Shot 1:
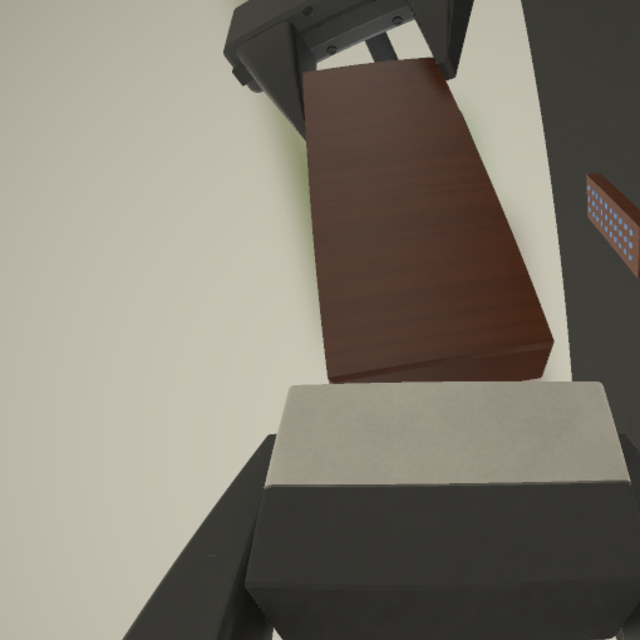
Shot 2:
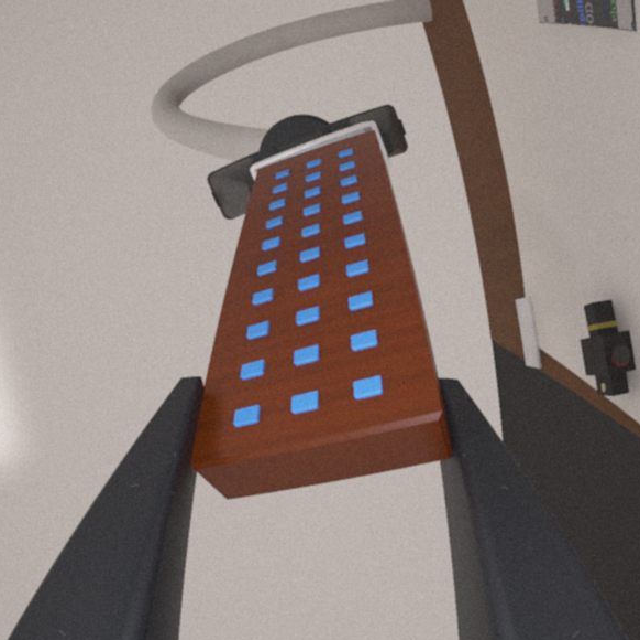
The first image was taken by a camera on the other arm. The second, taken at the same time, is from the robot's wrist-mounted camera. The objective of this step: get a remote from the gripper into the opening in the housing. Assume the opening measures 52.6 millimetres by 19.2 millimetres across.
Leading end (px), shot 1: [443, 379]
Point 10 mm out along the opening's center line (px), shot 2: [323, 168]
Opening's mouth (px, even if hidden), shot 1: [446, 426]
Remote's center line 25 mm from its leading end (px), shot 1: [422, 291]
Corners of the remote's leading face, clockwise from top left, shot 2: [261, 169], [372, 131], [382, 159], [273, 194]
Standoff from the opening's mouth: 16.2 mm
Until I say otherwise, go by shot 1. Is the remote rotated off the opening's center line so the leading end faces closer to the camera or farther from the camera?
Farther
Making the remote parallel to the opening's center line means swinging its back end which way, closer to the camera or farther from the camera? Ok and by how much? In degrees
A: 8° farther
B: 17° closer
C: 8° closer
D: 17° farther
D
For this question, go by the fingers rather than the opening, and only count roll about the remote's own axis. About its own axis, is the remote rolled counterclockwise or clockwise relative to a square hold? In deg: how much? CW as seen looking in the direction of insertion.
21° counterclockwise
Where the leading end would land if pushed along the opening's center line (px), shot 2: [318, 161]
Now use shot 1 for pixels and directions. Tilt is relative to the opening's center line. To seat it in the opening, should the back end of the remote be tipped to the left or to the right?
right
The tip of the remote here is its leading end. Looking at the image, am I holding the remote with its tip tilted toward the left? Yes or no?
No
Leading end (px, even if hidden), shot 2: [321, 163]
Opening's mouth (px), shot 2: [321, 167]
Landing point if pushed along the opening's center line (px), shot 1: [444, 436]
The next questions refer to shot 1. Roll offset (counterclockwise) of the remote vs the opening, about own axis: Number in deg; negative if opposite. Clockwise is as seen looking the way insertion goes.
0
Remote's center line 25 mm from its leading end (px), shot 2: [321, 190]
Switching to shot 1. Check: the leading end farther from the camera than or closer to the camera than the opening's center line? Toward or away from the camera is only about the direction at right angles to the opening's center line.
Farther
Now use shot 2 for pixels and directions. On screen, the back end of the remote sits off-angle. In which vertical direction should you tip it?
Up
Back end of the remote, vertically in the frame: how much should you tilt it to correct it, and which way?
20°, up
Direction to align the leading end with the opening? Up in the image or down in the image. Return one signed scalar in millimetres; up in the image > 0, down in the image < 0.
-2.6
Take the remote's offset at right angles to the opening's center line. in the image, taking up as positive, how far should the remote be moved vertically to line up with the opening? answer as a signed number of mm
-2.6 mm
